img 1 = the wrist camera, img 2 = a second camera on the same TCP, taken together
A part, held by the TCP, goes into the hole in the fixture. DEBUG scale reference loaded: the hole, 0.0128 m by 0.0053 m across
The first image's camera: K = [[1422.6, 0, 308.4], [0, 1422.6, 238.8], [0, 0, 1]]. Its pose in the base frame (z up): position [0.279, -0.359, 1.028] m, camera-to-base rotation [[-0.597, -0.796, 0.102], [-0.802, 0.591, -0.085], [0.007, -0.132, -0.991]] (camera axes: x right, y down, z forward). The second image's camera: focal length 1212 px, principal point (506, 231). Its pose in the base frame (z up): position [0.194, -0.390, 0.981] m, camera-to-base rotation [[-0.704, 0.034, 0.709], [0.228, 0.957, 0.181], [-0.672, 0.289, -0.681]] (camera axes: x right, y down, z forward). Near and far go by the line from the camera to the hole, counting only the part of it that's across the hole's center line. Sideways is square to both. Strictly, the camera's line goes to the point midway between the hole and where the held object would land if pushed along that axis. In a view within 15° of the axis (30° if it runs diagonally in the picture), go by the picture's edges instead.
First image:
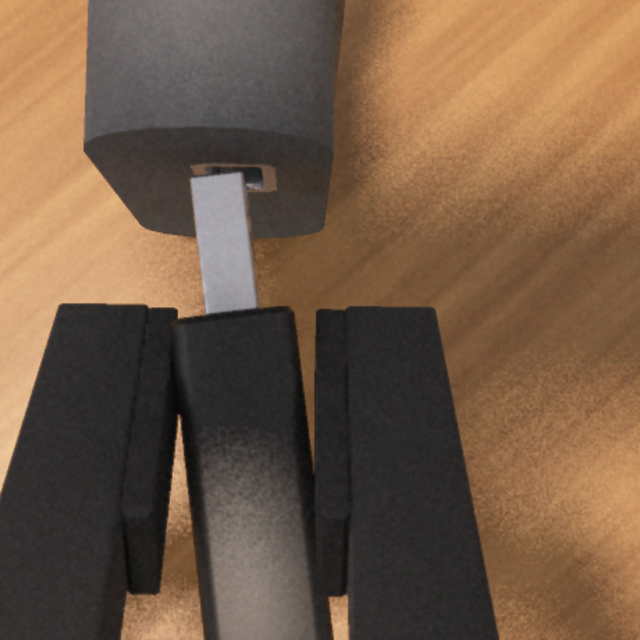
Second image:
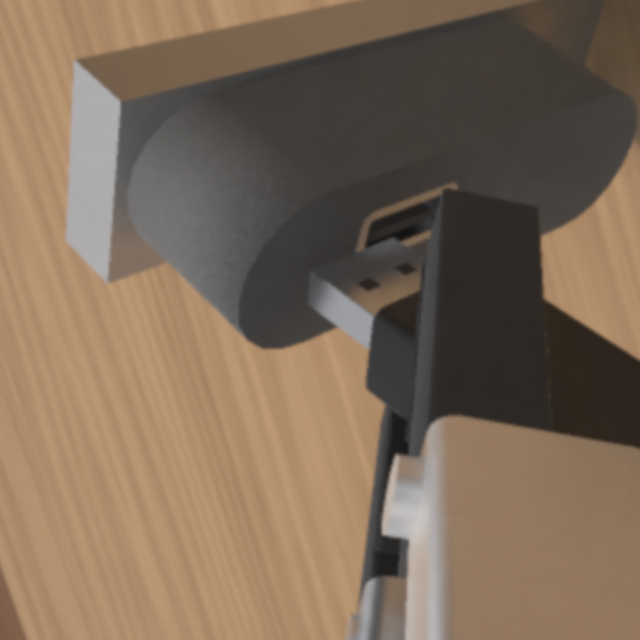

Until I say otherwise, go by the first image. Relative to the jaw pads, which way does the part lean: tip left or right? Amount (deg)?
7° left
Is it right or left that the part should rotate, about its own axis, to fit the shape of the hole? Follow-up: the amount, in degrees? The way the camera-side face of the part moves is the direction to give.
0°
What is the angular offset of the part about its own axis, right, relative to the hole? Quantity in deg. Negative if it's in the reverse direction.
0
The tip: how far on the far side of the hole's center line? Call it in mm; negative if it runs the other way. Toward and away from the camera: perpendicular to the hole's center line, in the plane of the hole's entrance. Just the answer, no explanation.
-10.4
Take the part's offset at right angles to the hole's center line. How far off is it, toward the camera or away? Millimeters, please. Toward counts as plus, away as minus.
+10.4 mm
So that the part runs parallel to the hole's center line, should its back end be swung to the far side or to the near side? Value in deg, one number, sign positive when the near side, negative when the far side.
0
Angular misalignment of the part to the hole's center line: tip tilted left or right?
Left
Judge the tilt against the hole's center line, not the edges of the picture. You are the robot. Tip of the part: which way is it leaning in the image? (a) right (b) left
b
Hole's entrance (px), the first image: (235, 178)
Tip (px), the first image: (219, 184)
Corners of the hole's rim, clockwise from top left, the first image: (204, 165), (261, 166), (264, 189), (212, 189)
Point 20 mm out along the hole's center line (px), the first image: (232, 387)
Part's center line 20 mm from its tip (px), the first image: (245, 410)
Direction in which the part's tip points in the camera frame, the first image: [-0.12, -0.98, 0.13]
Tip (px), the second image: (350, 269)
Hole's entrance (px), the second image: (407, 223)
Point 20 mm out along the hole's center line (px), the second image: (529, 324)
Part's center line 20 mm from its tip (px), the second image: (481, 361)
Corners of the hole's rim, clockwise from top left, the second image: (370, 221), (451, 190), (441, 225), (361, 257)
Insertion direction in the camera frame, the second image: [-0.70, -0.55, 0.46]
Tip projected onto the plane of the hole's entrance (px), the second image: (336, 257)
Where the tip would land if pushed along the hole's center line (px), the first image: (220, 157)
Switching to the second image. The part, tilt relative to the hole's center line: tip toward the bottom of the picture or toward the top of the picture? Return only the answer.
Down
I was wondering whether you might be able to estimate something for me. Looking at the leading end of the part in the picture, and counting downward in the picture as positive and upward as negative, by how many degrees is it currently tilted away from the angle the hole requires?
+5°
